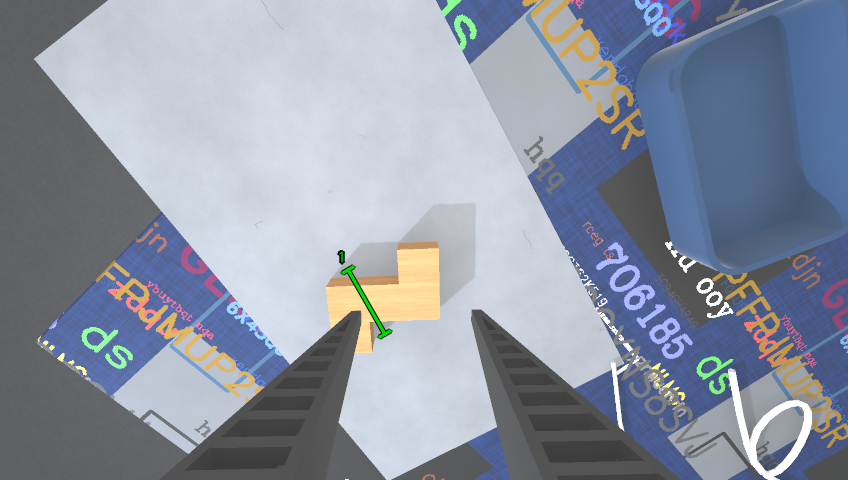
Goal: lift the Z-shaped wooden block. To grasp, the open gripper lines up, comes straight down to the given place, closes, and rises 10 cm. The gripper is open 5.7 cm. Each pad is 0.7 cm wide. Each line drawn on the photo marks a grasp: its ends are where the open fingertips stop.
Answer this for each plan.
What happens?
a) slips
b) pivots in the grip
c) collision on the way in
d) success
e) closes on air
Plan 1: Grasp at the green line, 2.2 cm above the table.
e
